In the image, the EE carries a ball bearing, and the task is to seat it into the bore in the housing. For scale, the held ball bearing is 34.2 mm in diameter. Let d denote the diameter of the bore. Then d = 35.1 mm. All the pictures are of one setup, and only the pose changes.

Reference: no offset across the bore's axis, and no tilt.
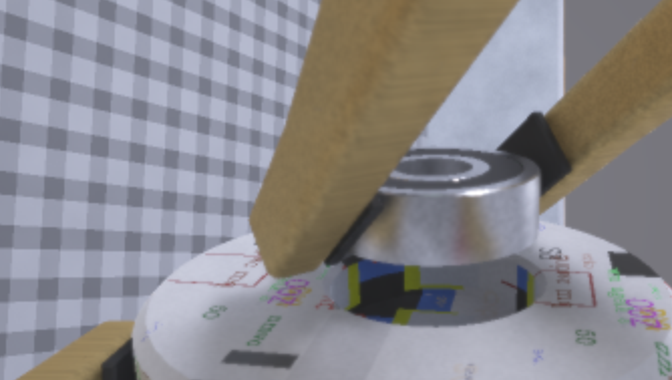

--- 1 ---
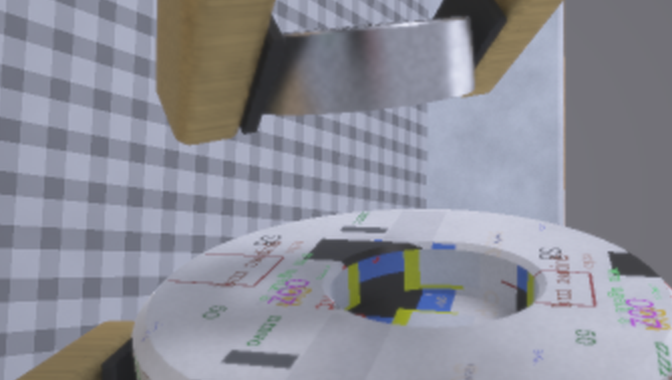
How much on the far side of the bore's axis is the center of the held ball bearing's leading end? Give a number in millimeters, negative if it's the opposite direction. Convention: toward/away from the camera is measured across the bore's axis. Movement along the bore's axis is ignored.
-2.4

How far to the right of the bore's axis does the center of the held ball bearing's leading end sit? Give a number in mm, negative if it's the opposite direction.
-10.7
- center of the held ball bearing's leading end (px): [363, 96]
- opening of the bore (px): [434, 277]
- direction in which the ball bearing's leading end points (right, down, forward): [0.09, 0.96, 0.25]

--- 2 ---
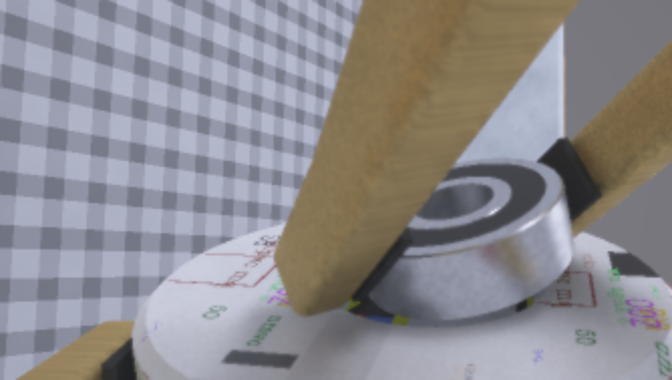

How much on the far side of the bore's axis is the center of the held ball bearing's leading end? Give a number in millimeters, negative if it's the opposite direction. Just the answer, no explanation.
-3.0

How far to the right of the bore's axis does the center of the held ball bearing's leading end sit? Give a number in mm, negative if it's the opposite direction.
5.6
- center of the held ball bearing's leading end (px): [467, 258]
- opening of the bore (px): [434, 277]
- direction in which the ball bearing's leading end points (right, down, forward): [0.24, 0.90, 0.37]

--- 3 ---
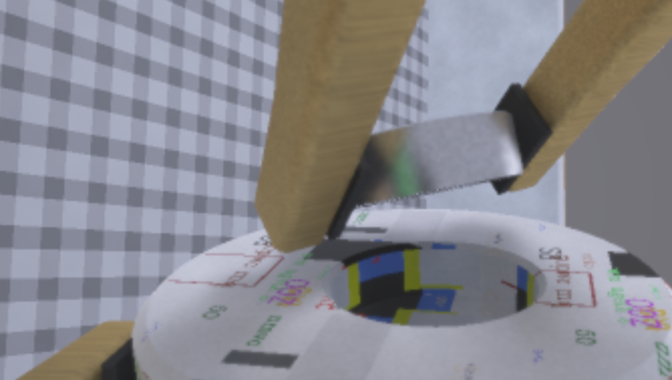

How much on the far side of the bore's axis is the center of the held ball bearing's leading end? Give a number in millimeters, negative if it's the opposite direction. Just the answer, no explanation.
8.1

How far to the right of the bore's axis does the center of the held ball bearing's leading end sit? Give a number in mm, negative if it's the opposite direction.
-1.0
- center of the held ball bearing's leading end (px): [427, 193]
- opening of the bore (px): [434, 277]
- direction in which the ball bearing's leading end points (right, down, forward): [0.20, 0.98, -0.02]

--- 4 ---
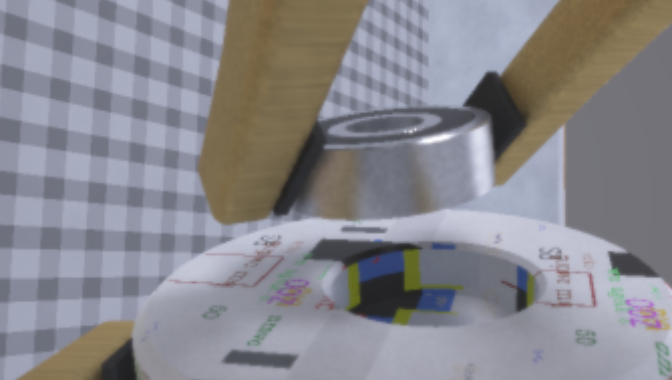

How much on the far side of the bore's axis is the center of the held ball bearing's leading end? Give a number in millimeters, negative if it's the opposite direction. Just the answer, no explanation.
1.4

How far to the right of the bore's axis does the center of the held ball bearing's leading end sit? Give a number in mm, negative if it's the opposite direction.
-6.8
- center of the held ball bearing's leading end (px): [391, 186]
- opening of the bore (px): [434, 277]
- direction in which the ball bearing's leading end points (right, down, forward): [0.10, 0.96, 0.28]

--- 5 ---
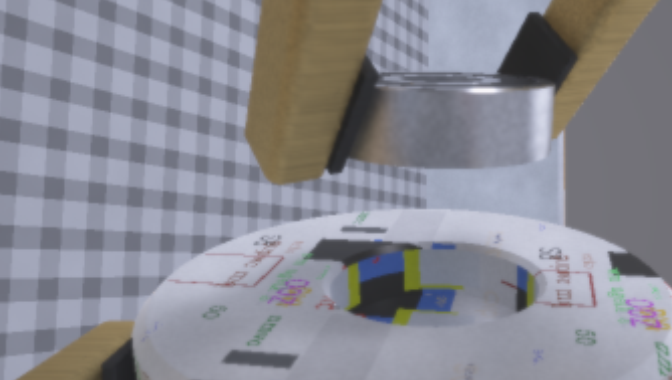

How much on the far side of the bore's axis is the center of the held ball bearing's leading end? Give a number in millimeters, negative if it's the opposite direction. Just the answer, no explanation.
-2.3

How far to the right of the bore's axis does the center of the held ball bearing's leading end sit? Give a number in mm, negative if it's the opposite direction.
1.1
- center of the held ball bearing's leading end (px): [439, 146]
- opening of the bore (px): [434, 277]
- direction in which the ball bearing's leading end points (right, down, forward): [-0.02, 0.97, 0.24]

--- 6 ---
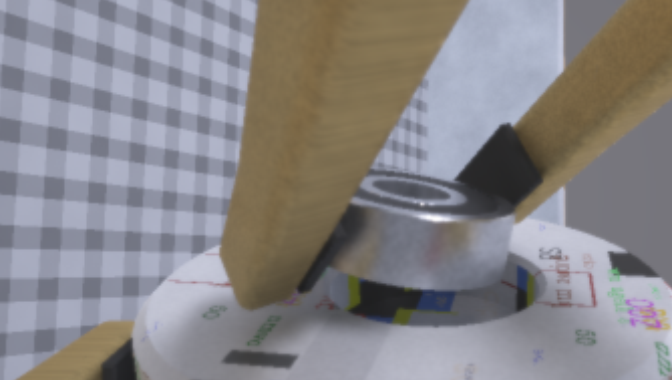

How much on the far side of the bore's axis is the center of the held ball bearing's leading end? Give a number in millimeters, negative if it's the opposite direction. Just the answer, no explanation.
-1.8

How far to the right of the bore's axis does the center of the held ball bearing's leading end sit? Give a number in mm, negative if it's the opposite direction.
-5.4
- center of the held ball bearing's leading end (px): [400, 251]
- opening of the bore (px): [434, 277]
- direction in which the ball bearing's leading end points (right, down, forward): [-0.16, 0.96, 0.21]
